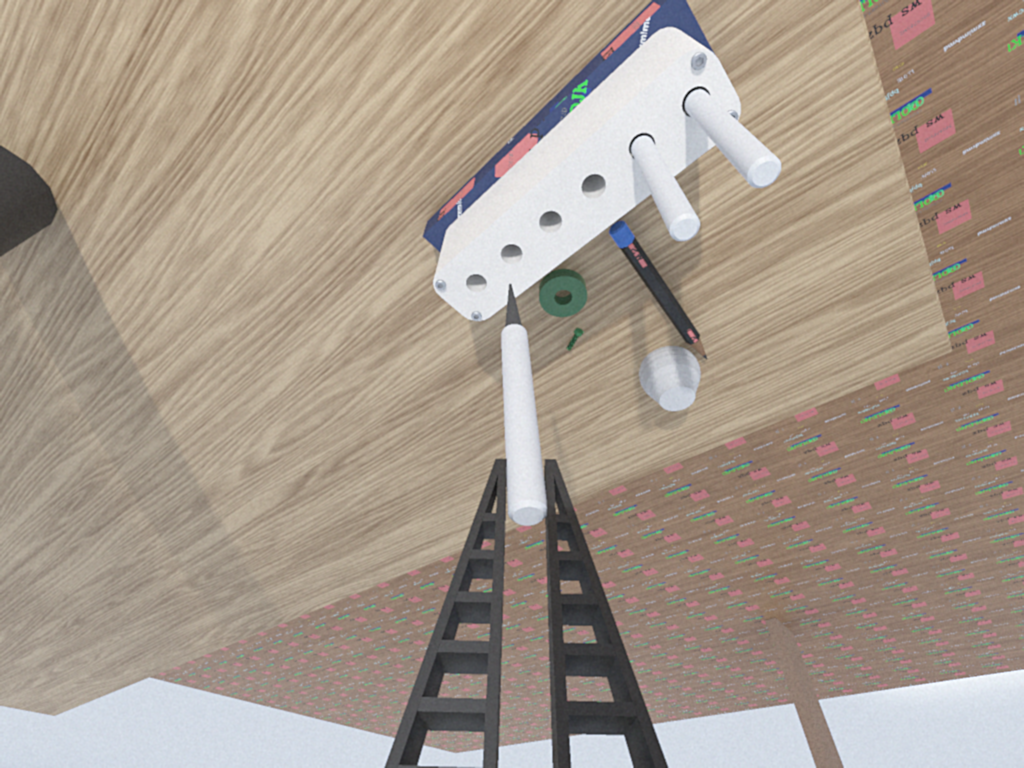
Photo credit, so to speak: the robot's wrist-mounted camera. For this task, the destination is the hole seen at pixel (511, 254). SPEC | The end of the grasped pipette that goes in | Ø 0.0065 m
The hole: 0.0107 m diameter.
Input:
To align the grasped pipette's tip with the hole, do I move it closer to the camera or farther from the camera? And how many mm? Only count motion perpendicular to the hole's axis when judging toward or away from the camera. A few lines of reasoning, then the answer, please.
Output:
Tip at [510, 284], hole at [511, 254]
Gap along the axis ≈ 44.9 mm
Pushed straight in, it lands at [512, 232]
Its miss has a component of 21.9 px closer to the camera
Scale that way ≈ 1.98 px/mm
Offset = 21.9 / 1.98 = 11.1 mm
Answer: Farther, 11.1 mm

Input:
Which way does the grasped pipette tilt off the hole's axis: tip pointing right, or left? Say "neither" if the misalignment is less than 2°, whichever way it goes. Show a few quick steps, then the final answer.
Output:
Tip at [510, 284]
50 mm back along its center line: [516, 358]
If it were straight, that would be at [506, 369]
The difference has a component of 8.5 px right
At about 3.17 px/mm, that's 8.5 / 3.17 = 2.7 mm
Its back end leans asin(2.7 / 50) = 3° that way, so its tip points left
Answer: Left

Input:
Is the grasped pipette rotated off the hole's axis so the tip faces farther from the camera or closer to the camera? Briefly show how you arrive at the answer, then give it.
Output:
Tip at [510, 284]
50 mm back along its center line: [516, 358]
If it were straight, that would be at [506, 369]
The difference has a component of 10.9 px closer to the camera
At about 2.39 px/mm, that's 10.9 / 2.39 = 4.6 mm
Its back end leans asin(4.6 / 50) = 5° that way, so its tip points farther from the camera
Answer: Farther

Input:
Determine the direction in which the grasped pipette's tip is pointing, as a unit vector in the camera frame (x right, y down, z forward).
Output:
[-0.03, -0.62, 0.78]
